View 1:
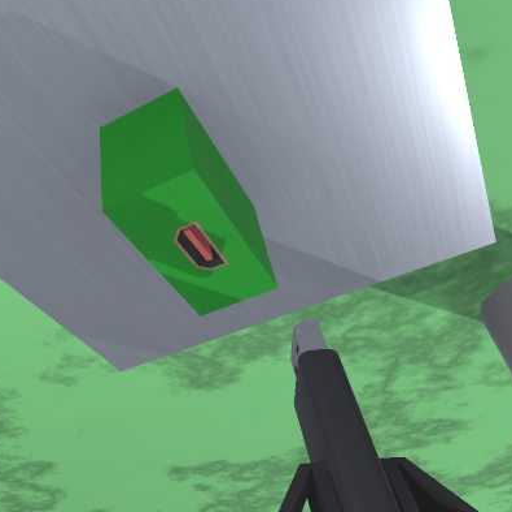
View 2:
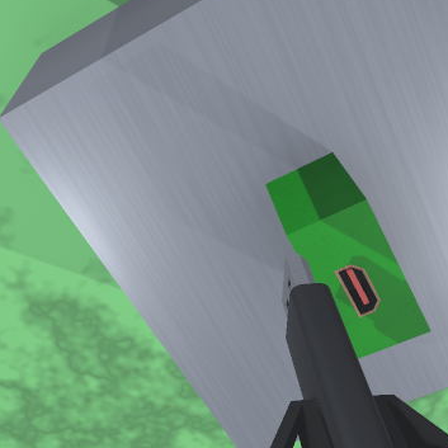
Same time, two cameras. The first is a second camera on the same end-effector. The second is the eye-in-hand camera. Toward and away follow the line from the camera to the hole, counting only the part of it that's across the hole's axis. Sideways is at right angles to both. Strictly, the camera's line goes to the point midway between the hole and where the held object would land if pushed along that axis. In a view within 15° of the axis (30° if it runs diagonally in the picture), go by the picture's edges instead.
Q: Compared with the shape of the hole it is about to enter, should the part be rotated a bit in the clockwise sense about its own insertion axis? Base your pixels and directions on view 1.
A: No

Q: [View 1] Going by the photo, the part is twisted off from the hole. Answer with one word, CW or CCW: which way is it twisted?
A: CW

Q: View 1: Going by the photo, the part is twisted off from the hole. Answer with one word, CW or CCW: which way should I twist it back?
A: CCW

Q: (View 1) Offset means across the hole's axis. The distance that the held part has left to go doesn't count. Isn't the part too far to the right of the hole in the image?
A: Yes

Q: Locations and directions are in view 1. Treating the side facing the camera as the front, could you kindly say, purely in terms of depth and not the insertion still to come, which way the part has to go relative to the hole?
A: Toward the front

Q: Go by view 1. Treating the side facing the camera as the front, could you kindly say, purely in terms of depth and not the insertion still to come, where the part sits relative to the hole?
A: Behind it

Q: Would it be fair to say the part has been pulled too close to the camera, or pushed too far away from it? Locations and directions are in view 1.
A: pushed

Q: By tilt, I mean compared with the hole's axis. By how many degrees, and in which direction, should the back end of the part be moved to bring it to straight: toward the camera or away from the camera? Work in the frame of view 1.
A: 11.0°, away from the camera

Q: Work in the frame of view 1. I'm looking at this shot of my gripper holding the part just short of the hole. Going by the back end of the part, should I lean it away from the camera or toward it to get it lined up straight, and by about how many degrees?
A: Away from the camera, 11.0°
